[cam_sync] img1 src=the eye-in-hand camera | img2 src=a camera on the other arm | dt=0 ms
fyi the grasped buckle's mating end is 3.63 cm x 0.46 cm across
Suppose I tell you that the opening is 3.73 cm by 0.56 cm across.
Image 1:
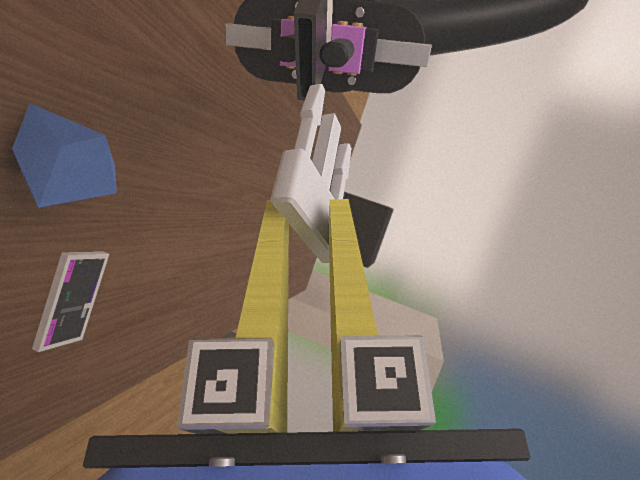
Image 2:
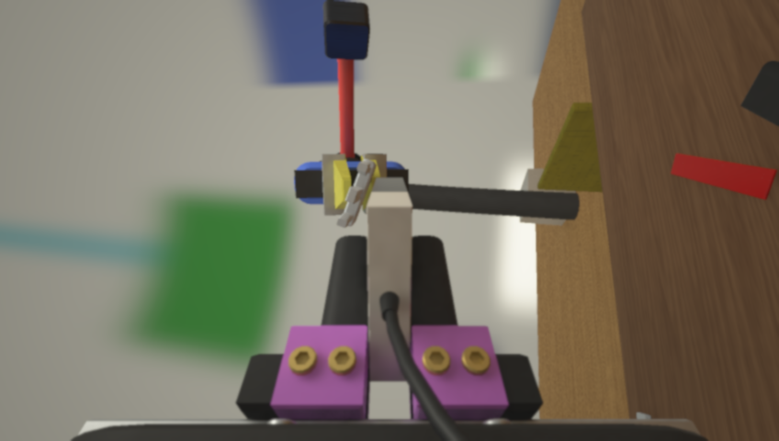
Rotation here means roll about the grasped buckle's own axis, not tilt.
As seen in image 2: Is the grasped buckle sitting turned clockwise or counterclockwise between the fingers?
Clockwise
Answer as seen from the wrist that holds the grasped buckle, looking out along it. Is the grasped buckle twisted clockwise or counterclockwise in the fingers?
Counterclockwise
